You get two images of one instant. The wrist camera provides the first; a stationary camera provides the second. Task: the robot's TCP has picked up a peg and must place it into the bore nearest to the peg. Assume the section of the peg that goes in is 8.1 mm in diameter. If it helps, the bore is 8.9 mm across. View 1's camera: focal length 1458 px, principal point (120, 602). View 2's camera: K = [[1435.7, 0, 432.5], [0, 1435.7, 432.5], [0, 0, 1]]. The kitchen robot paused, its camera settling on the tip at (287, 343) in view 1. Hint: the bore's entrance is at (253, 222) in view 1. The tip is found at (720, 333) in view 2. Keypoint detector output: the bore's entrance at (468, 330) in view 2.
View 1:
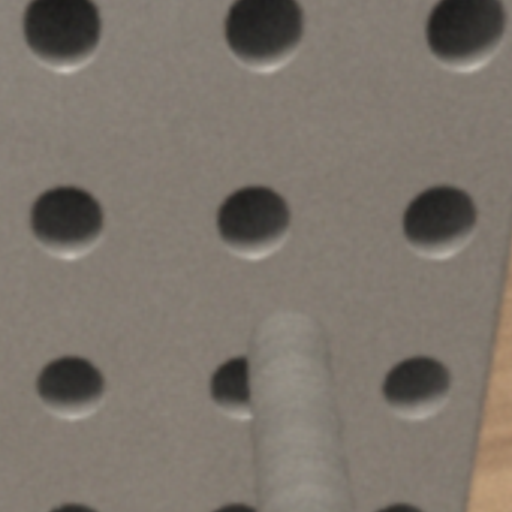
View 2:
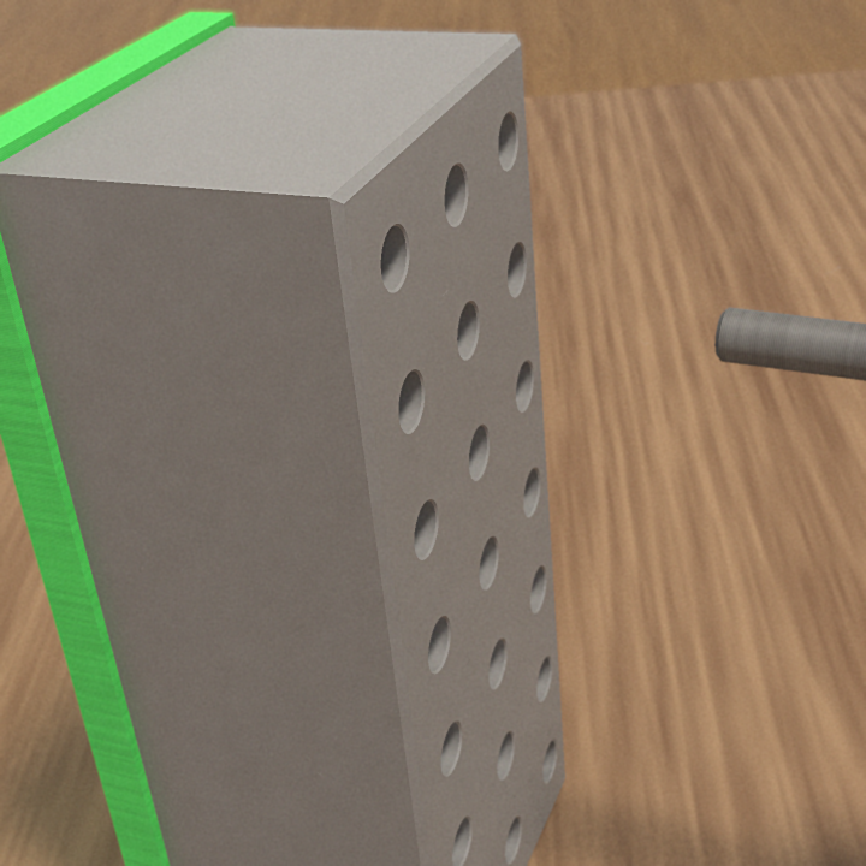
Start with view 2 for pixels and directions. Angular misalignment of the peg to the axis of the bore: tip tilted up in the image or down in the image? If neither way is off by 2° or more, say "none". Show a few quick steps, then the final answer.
Tip at (720, 333)
10 mm back along its center line: (788, 342)
If it were straight, that would be at (789, 340)
The difference has a component of 1.7 px down in the image
At about 6.93 px/mm, that's 1.7 / 6.93 = 0.2 mm
Its rear end leans asin(0.2 / 10) = 1° that way, so its tip points up in the image
=> none
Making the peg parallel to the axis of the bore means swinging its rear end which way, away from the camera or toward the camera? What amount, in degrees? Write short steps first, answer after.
If it were straight, the peg would be seen about 79° from end-on
It's seen about 77° from end-on
Its rear end leans 79 - 77 = 2° toward the camera, so its tip points away from the camera
=> away, 2°
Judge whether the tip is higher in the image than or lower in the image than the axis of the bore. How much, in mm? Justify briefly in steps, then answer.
Tip at (720, 333), bore at (468, 330)
Gap along the axis ≈ 40.3 mm
Pushed straight in, it lands at (467, 308)
Its miss has a component of 22.0 px up in the image
Scale that way ≈ 6.32 px/mm
Offset = 22.0 / 6.32 = 3.5 mm
=> higher, 3.5 mm
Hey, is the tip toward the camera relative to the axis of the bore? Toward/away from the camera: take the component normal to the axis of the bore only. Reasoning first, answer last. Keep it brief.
View 2: tip at (720, 333), bore at (468, 330)
View 1: tip at (287, 343), bore at (253, 222)
Let g be the gap along the axis, d the offset away from view 2's camera, and s the offset downward in view 2
s ≈ -3.5 mm
In view 2 it looks 37.1 mm out along the axis: 0.93 g + 0.36 d = 37.1
In view 1 it looks 1.1 mm across the axis (right is positive): 0.74 d - 0.67 s = 1.1
Solving: g = 40.5 mm, d = -1.7 mm
=> yes
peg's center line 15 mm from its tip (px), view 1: (295, 418)
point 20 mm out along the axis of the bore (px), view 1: (266, 291)
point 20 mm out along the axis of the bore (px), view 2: (589, 343)
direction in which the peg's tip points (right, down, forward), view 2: [-0.90, -0.15, 0.40]
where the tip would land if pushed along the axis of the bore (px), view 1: (257, 192)
